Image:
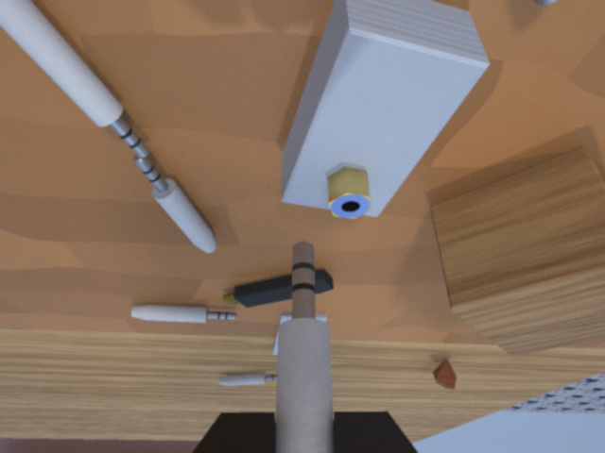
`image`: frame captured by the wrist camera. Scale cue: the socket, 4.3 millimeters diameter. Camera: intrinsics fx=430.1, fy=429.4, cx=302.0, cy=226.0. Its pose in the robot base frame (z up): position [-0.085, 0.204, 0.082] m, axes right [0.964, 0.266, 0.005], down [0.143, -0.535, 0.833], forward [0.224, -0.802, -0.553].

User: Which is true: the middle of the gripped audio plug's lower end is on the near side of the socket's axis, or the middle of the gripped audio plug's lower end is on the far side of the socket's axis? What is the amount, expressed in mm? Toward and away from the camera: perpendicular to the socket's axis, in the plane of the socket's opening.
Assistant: 19.1 mm to the near side

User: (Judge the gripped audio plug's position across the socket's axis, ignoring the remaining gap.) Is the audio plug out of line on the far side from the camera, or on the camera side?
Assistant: On the camera side, 19.1 mm.

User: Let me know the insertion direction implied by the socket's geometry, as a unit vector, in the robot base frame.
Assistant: [0.00, 0.00, -1.00]

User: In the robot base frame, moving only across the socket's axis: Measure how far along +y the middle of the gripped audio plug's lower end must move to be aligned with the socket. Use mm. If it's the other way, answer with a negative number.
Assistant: -14.8

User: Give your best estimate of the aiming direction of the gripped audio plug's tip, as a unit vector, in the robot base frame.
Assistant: [0.00, 0.00, -1.00]

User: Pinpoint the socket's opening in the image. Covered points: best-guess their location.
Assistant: (350, 206)

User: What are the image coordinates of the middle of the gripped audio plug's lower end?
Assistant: (303, 244)

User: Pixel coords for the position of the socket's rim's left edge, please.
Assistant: (341, 207)

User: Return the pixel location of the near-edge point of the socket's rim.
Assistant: (350, 200)

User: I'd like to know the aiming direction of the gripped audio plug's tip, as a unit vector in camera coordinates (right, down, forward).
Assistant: [-0.01, -0.83, 0.55]

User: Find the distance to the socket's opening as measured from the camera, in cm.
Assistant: 9.8 cm

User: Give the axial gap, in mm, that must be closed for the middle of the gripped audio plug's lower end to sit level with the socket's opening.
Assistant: 21.1 mm

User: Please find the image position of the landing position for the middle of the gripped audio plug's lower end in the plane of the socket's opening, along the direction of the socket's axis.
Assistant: (302, 149)

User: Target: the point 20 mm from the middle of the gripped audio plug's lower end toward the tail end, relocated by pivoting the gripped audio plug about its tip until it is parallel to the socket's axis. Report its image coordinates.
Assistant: (304, 369)

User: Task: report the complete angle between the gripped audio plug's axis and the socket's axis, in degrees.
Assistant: 0
